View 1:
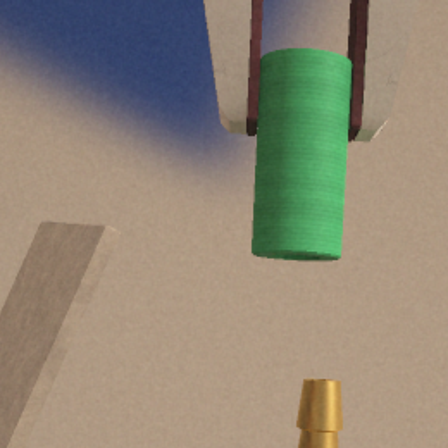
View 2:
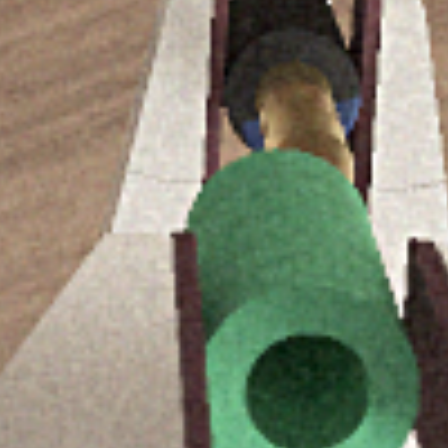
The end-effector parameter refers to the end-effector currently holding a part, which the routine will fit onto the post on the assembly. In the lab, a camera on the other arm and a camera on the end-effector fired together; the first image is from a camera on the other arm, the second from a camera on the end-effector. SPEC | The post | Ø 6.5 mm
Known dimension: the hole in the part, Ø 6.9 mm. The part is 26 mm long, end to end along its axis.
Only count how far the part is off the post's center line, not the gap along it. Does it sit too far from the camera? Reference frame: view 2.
No.
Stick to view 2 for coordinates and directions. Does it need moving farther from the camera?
Yes.
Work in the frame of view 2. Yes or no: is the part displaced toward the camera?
Yes
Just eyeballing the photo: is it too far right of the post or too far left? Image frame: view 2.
It's too far left.
